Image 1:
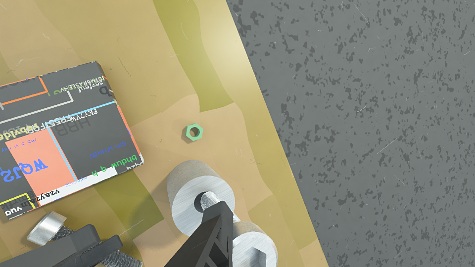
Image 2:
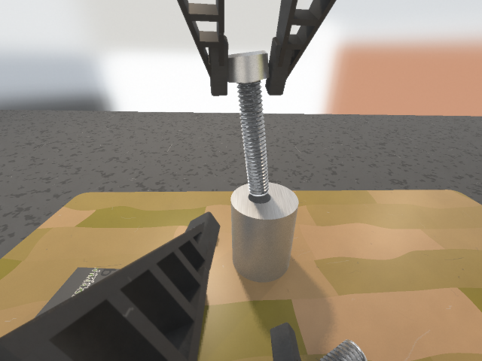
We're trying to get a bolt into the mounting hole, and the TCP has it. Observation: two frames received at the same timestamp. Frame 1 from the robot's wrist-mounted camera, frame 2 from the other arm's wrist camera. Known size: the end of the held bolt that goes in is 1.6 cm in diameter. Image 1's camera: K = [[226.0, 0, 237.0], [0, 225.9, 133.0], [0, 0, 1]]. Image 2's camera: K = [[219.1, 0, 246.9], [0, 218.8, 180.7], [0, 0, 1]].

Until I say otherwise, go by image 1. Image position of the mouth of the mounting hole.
(204, 202)
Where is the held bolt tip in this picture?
(210, 200)
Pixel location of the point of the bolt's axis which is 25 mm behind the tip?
(216, 210)
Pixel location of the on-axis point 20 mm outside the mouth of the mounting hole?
(210, 212)
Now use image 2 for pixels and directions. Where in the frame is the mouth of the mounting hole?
(259, 197)
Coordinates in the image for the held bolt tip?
(259, 191)
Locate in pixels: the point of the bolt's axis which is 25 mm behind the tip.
(256, 162)
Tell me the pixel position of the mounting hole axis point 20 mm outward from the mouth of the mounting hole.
(260, 174)
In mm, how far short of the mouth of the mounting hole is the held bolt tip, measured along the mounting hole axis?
2.7 mm
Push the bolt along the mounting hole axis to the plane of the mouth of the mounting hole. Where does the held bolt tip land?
(258, 194)
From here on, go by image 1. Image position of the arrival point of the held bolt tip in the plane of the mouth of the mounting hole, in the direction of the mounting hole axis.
(209, 199)
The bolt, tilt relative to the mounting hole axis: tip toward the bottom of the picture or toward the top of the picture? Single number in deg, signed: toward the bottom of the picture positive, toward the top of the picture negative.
5.9
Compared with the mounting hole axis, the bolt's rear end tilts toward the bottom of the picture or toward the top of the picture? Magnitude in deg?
5.9° up
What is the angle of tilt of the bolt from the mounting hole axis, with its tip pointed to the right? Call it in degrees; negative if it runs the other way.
3.6
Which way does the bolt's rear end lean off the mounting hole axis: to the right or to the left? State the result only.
Left
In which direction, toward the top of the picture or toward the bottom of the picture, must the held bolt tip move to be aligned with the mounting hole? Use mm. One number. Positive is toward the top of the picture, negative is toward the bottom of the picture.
-1.7
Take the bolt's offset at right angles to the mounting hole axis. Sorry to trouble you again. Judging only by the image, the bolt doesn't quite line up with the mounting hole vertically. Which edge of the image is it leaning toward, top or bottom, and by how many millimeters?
Top, 1.7 mm
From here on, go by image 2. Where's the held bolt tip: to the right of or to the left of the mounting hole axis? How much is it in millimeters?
0.5 mm left
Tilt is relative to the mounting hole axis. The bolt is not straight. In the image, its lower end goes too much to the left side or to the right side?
right
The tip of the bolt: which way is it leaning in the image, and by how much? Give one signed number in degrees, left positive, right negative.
-6.8°
